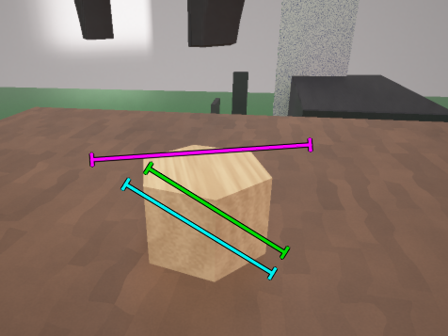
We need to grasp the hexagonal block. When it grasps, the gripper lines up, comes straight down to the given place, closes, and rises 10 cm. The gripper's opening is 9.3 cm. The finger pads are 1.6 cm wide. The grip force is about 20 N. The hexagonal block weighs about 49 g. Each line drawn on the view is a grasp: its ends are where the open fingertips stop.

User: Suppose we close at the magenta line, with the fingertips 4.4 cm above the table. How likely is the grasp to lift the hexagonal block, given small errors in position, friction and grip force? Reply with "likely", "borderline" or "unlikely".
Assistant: unlikely
